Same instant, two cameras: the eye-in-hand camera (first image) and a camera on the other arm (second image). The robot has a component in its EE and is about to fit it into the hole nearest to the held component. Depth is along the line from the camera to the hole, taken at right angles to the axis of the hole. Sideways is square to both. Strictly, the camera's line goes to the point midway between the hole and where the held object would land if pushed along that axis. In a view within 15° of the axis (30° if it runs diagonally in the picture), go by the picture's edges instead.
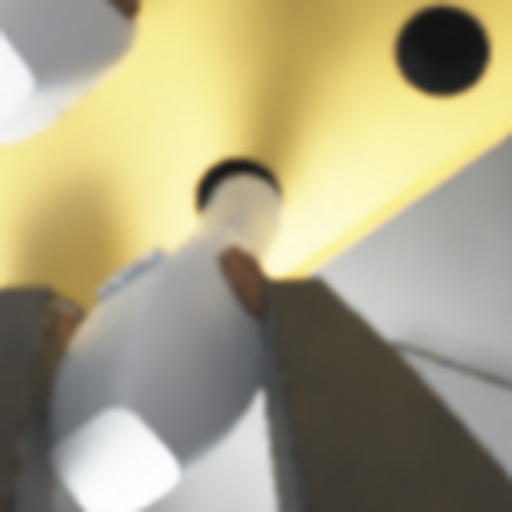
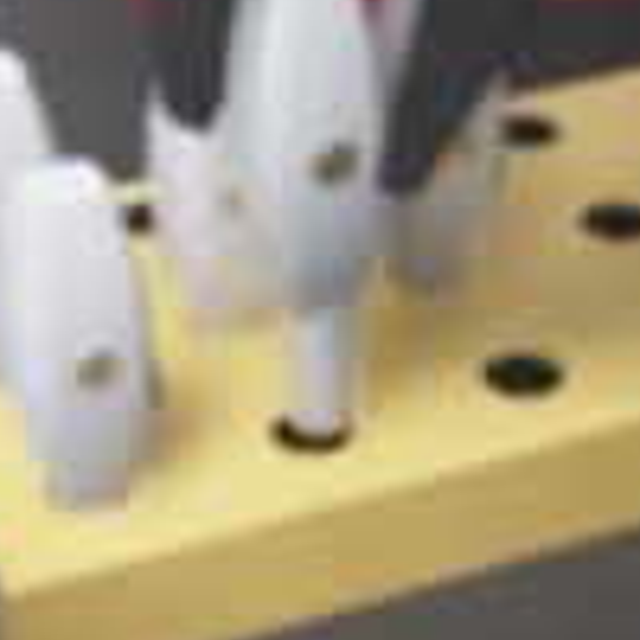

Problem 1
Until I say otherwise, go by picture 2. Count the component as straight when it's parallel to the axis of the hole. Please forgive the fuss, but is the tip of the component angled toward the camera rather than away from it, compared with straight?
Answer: No

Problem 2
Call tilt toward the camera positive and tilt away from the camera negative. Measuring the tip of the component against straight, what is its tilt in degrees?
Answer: -4°

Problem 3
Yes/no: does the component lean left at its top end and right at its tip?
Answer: yes

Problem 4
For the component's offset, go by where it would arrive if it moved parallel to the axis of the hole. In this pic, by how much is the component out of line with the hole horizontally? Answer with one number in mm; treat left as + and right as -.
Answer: -1.5 mm
